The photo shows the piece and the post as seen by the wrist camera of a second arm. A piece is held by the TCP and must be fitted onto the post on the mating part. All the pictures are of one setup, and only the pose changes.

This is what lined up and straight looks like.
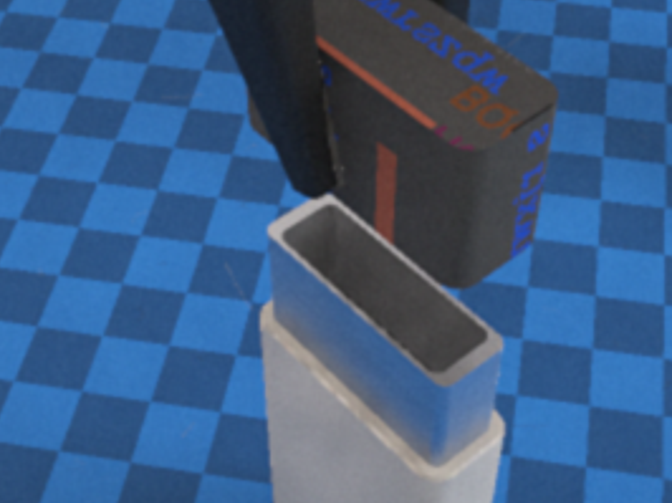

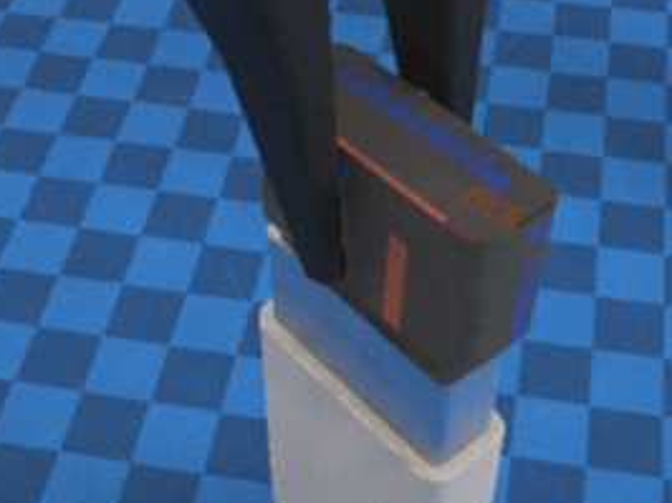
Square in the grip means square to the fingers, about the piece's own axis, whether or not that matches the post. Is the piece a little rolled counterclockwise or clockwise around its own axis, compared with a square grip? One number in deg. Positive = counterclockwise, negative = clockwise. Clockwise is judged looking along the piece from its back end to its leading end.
0
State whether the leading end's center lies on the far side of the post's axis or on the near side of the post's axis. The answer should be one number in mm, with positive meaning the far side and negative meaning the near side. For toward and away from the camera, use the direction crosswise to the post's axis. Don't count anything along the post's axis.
-1.8
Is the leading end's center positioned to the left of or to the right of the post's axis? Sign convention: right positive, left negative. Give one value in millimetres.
1.6
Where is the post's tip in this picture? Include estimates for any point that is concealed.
(380, 283)
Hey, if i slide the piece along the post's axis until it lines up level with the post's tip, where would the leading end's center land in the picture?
(389, 292)
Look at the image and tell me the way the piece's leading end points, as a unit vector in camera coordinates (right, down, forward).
[-0.03, 0.72, 0.70]

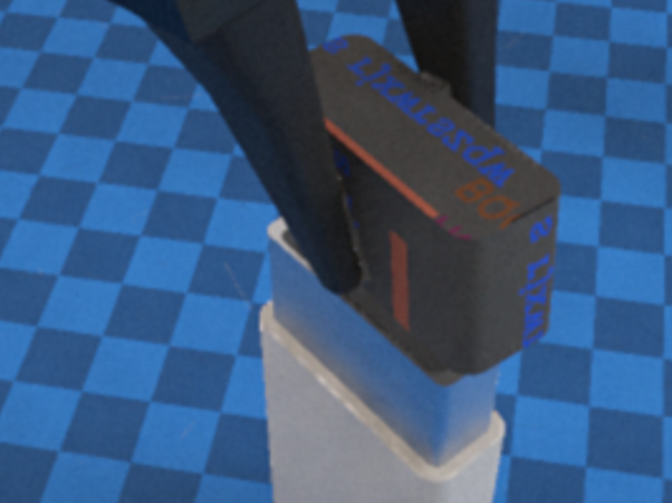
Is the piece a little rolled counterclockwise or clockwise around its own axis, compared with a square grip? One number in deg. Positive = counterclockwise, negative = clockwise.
-5
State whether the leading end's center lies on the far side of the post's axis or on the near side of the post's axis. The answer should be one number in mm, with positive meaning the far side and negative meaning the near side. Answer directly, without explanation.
-5.7
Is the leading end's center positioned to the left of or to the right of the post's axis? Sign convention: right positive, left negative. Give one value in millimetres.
4.8
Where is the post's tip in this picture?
(380, 283)
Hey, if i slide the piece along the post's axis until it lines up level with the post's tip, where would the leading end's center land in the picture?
(407, 310)
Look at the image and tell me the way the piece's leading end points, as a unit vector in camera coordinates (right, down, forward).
[0.07, 0.72, 0.70]

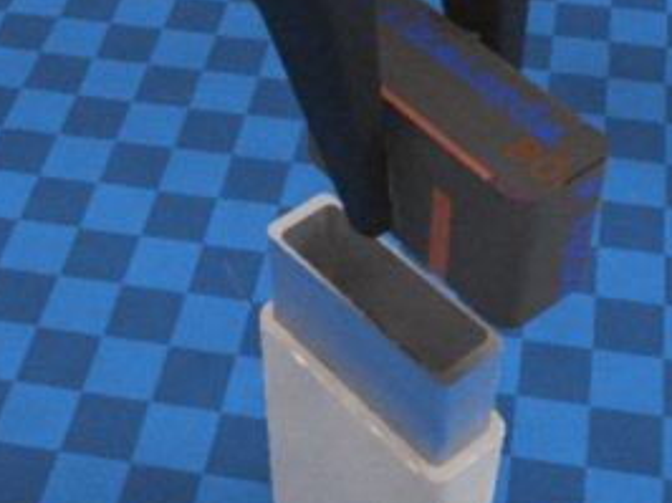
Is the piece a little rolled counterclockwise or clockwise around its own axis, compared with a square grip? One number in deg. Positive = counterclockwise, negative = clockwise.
-3
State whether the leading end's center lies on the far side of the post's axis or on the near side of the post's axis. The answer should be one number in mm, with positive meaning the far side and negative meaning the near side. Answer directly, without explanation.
0.9
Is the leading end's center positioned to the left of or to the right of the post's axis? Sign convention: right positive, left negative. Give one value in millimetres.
9.1
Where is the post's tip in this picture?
(380, 283)
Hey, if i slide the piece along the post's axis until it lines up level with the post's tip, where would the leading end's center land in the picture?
(433, 283)
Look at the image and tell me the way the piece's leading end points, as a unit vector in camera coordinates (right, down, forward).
[0.02, 0.65, 0.76]
